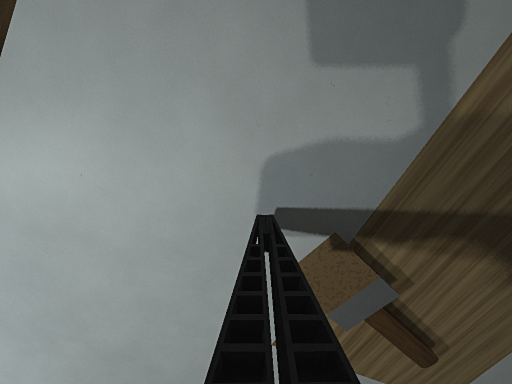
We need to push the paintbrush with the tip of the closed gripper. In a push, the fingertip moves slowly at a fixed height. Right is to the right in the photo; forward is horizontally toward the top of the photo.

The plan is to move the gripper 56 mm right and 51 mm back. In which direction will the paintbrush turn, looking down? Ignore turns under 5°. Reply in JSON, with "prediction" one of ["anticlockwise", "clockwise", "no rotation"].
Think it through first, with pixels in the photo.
The push goes from (264, 223) to (335, 281).
In the photo, it goes mostly right.
The center of mass is at (363, 303).
The push's line passes through the center of mass.
Pushing right, through the center of mass, slides it with almost no turn.
Answer: {"prediction": "no rotation"}
